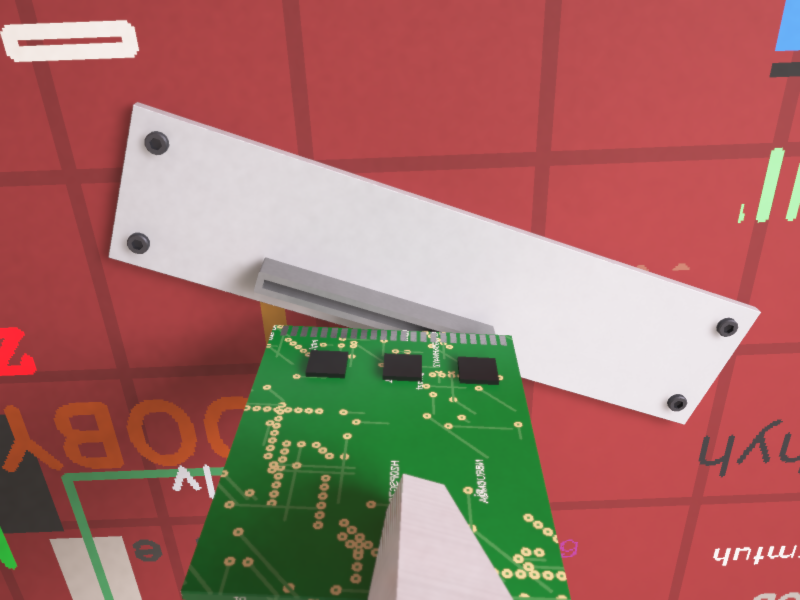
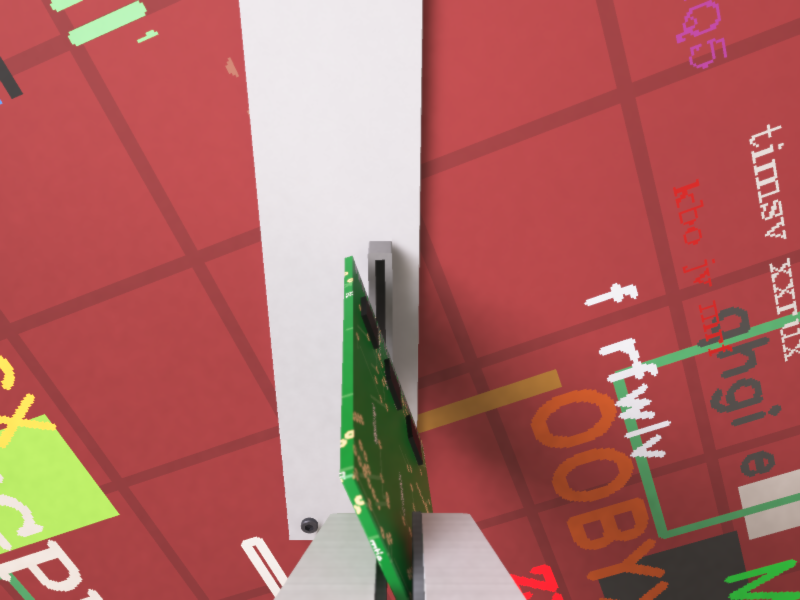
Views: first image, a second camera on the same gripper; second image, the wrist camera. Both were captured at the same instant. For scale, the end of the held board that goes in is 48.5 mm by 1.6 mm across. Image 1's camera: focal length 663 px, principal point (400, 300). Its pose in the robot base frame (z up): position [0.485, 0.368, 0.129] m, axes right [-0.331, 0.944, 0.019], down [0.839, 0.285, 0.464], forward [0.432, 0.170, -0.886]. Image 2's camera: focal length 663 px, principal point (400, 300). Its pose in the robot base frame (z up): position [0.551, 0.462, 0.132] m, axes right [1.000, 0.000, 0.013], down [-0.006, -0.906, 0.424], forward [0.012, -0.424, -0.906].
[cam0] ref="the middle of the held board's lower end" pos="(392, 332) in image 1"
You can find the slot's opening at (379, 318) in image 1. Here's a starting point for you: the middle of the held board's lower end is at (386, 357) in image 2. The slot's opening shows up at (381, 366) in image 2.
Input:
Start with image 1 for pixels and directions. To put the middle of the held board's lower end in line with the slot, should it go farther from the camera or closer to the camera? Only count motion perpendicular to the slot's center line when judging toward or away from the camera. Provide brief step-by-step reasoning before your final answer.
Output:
Image 1: leading end at (392, 332), slot at (379, 318)
Image 2: leading end at (386, 357), slot at (381, 366)
Let g be the gap along the axis, d the offset away from image 1's camera, and s the offset to the right in image 1
s ≈ 2.8 mm
In image 1 it looks 3.0 mm out along the axis: 0.49 g + 0.87 d - 0.02 s = 3.0
In image 2 it looks -1.7 mm out along the axis: 0.51 g - 0.3 d - 0.8 s = -1.7
Solving: g = 2.3 mm, d = 2.2 mm
Answer: Closer
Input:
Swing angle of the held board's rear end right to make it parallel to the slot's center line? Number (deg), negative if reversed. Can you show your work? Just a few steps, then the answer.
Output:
Leading end at (392, 332)
50 mm back along its center line: (381, 527)
If it were straight, that would be at (396, 516)
The difference has a component of 15.0 px left
At about 7.21 px/mm, that's 15.0 / 7.21 = 2.1 mm
Its rear end leans asin(2.1 / 50) = 2° that way, so its leading end points right
Answer: 2
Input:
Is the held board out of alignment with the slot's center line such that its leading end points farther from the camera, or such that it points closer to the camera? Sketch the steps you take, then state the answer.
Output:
If it were straight, the held board would be seen about 30° from end-on
It's seen about 33° from end-on
Its rear end leans 33 - 30 = 3° farther from the camera, so its leading end points closer to the camera
Answer: Closer
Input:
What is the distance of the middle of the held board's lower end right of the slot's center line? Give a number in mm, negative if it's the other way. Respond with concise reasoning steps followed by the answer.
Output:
Leading end at (392, 332), slot at (379, 318)
Gap along the axis ≈ 2.3 mm
Pushed straight in, it lands at (392, 327)
Its miss has a component of 13.5 px right
Scale that way ≈ 4.83 px/mm
Offset = 13.5 / 4.83 = 2.8 mm
Answer: 2.8
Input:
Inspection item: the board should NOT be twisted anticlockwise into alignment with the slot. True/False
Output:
True
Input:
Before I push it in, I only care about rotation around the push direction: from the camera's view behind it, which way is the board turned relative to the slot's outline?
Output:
Counterclockwise
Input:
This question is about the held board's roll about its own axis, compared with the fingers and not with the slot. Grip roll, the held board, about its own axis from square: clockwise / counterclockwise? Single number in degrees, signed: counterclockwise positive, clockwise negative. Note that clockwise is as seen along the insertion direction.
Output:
17
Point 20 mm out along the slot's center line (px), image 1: (378, 372)
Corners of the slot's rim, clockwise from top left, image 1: (265, 279), (489, 346), (485, 353), (262, 288)
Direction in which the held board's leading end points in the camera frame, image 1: [0.02, -0.50, 0.87]
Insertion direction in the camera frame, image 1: [-0.02, -0.46, 0.89]
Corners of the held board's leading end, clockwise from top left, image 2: (345, 259), (353, 257), (422, 442), (415, 444)
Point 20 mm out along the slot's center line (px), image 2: (380, 421)
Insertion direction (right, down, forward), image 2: [-0.01, -0.42, 0.91]
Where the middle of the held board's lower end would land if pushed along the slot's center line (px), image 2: (386, 352)
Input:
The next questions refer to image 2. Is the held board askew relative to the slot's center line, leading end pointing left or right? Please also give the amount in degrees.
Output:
Left, 3°
